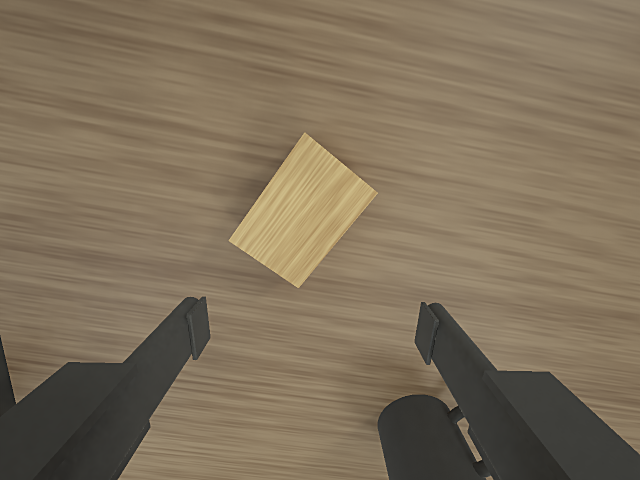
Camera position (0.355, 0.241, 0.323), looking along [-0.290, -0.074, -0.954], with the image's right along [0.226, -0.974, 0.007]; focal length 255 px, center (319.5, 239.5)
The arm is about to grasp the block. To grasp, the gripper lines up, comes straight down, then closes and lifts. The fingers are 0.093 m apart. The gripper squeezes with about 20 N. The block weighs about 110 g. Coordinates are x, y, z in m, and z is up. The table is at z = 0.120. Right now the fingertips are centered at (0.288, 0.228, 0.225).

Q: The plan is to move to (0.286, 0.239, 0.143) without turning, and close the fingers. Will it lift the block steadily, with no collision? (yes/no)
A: no

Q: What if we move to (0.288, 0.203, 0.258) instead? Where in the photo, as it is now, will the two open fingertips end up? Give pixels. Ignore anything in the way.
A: (243, 389) and (522, 394)

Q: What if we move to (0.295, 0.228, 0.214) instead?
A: (219, 292) and (413, 297)

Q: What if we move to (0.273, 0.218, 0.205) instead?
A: (239, 322) and (410, 326)

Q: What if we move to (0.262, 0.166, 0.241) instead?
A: (332, 417) and (544, 421)

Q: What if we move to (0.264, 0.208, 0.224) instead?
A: (247, 366) and (439, 369)

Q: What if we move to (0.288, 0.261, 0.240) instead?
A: (105, 324) and (351, 329)

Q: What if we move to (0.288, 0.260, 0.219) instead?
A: (143, 296) and (346, 301)

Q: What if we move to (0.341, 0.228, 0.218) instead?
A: (228, 198) and (453, 205)
